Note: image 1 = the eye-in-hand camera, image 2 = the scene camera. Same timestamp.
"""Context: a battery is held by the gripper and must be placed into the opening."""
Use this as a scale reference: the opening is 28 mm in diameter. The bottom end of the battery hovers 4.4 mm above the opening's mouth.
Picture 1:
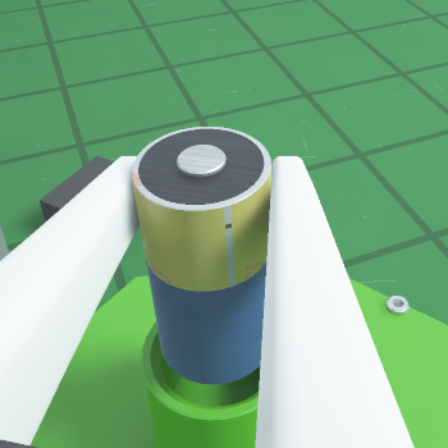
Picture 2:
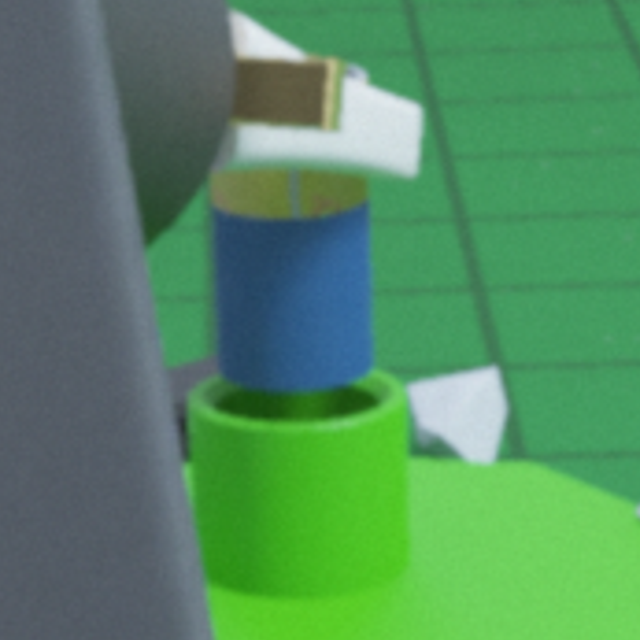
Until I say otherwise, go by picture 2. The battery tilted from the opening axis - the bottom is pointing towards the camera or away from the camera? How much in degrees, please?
0°
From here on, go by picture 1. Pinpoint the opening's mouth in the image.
(219, 347)
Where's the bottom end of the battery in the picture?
(217, 336)
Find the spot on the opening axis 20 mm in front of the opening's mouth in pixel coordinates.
(213, 289)
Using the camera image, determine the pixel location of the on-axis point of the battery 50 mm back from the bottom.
(201, 163)
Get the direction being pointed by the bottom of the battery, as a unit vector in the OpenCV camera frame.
[0.00, 0.82, 0.58]
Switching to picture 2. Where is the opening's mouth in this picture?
(297, 393)
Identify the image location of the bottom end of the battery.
(295, 369)
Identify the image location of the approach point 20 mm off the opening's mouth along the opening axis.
(293, 278)
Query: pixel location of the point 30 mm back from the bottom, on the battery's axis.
(290, 194)
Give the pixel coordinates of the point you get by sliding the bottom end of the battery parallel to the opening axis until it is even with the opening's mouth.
(296, 394)
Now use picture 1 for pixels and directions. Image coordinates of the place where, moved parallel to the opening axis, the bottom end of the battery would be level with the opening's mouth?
(218, 348)
